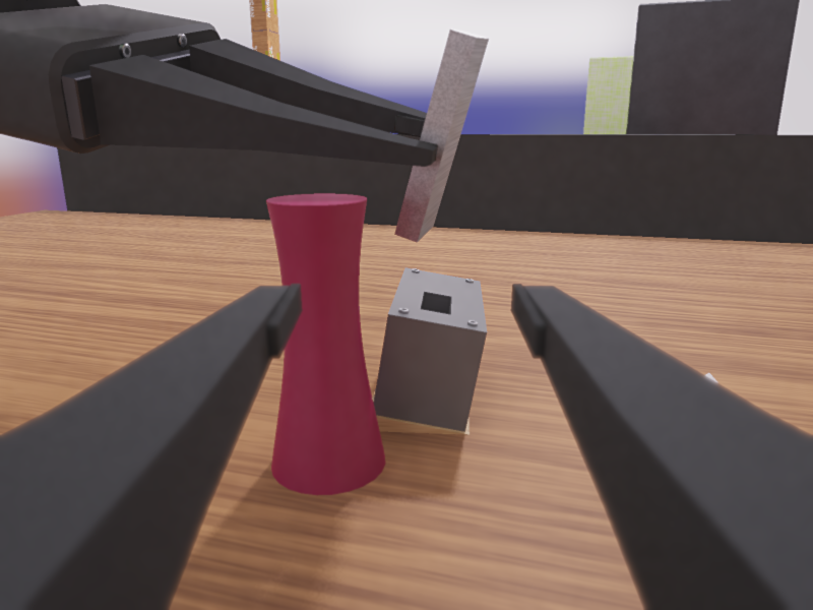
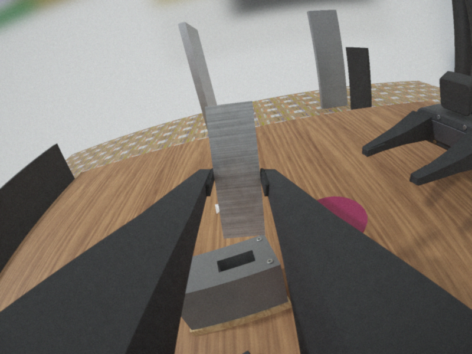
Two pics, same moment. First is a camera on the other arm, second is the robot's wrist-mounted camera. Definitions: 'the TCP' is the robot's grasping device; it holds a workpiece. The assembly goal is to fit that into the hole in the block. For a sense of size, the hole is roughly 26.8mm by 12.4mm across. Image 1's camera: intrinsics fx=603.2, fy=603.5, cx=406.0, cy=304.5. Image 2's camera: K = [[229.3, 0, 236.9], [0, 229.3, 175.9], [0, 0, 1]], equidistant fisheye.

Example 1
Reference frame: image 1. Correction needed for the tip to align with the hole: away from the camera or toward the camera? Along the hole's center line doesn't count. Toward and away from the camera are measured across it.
Away
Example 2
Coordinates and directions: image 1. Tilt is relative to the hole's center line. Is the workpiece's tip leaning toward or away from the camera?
It's leaning away from the camera.
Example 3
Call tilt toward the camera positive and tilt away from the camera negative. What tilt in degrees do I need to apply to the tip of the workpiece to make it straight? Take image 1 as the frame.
+9°
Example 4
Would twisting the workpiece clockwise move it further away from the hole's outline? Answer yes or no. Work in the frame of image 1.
Yes
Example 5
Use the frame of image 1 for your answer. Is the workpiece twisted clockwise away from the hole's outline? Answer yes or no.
Yes
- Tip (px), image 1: [414, 230]
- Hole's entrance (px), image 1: [436, 302]
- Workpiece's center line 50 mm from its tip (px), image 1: [451, 100]
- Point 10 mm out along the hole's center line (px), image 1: [441, 279]
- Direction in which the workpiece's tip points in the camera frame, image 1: [-0.25, 0.86, 0.44]
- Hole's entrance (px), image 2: [236, 261]
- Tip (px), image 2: [244, 233]
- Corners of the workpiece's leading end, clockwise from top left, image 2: [224, 231], [264, 227], [265, 234], [223, 238]
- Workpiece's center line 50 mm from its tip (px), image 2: [233, 146]
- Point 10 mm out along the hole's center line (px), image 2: [232, 250]
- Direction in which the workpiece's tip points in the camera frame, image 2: [0.12, 0.97, 0.23]
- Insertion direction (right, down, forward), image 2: [0.25, 0.90, 0.35]
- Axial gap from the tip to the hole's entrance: 30.2 mm
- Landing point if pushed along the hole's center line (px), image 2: [255, 268]
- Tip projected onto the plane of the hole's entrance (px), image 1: [402, 303]
